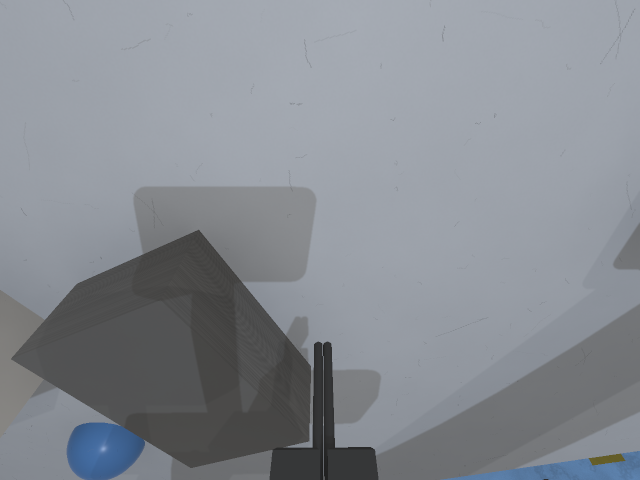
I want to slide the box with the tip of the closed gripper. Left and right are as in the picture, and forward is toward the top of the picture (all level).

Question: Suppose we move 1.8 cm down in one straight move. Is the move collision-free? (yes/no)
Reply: yes
